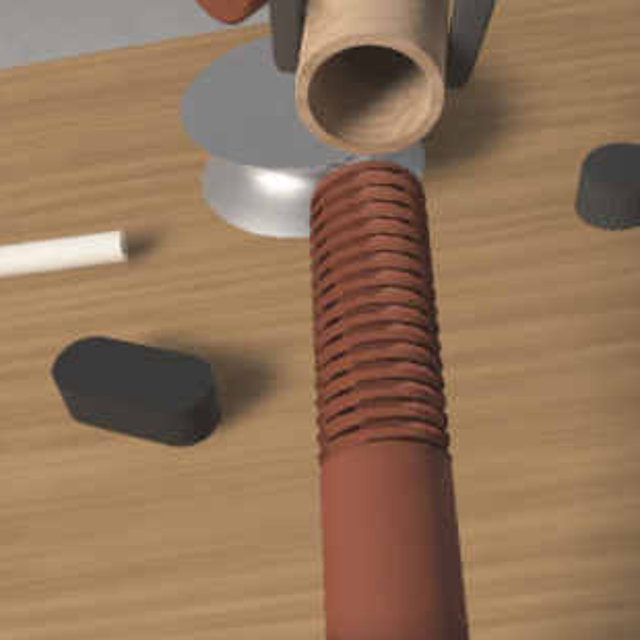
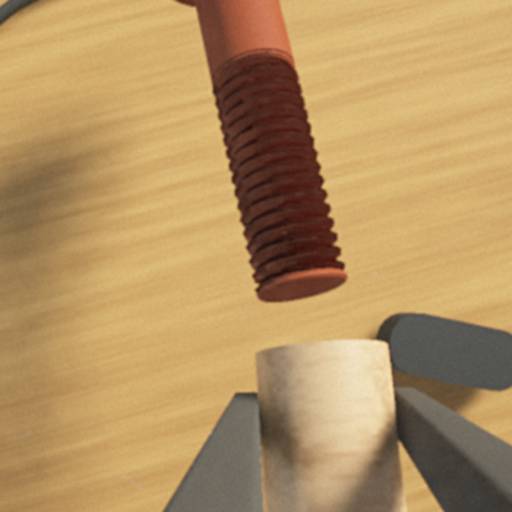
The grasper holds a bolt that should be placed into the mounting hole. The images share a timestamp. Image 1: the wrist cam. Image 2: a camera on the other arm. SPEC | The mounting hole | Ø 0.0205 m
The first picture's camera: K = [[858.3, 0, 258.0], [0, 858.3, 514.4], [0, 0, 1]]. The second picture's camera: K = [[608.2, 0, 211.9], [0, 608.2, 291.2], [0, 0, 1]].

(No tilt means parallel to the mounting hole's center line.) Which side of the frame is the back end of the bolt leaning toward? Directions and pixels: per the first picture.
Right

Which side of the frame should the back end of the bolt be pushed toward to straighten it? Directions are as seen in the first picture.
Left

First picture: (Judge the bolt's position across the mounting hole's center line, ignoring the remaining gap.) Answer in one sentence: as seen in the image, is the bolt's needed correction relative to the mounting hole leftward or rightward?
Its needed correction is leftward.

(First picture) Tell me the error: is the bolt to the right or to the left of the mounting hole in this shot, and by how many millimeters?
To the right, 1.4 millimeters

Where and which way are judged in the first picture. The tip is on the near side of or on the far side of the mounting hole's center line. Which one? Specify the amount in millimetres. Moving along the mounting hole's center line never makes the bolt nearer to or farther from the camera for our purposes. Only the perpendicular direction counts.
Far side, 8.4 mm

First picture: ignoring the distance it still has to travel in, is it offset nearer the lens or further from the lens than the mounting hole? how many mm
further from the lens, 8.4 mm

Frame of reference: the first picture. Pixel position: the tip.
(366, 200)

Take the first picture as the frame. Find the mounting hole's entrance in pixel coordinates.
(368, 98)

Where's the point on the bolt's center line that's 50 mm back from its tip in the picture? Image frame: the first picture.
(384, 468)

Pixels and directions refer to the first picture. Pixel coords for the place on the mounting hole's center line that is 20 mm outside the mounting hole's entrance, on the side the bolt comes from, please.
(358, 192)

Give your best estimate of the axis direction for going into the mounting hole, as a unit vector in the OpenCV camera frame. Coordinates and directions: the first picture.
[0.13, -0.92, 0.37]

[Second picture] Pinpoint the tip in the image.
(302, 290)

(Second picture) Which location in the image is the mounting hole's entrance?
(319, 350)

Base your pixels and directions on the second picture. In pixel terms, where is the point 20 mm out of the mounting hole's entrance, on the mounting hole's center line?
(310, 249)

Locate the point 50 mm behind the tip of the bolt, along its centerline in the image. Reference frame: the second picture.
(254, 81)

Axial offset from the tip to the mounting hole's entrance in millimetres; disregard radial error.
13.8 mm

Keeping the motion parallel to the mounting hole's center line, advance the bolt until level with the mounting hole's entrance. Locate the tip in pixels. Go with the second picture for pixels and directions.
(308, 356)

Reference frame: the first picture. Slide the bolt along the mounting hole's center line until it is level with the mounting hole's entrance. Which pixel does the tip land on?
(372, 138)

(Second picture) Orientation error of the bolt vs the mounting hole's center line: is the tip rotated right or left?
Right

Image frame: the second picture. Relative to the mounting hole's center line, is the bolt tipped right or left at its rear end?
Left

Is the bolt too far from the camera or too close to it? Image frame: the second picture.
Too far from the camera, by 8.2 mm.

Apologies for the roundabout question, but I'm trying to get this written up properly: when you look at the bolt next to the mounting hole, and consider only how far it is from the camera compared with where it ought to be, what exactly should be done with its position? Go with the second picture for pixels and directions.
Move it closer to the camera
